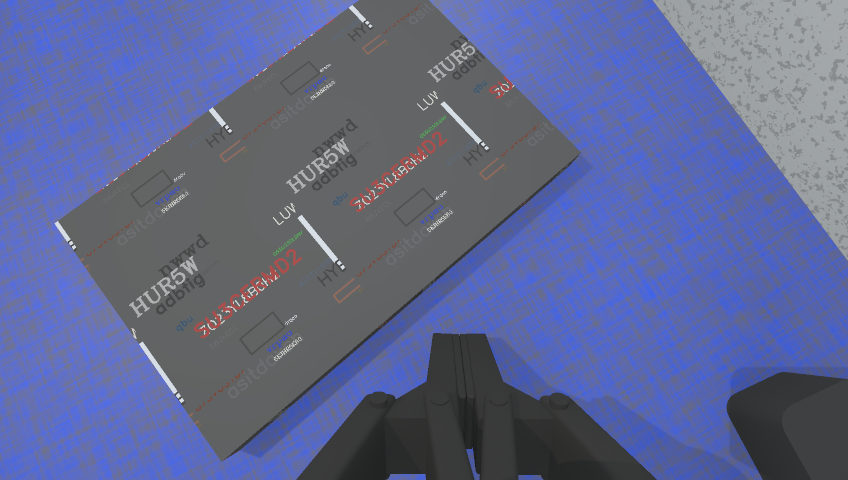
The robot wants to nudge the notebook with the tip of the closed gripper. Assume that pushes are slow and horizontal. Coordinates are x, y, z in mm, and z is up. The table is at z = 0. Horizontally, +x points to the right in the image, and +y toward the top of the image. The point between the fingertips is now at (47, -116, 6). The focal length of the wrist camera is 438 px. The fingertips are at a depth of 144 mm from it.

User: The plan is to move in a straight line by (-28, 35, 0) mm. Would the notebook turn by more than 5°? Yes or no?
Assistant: No
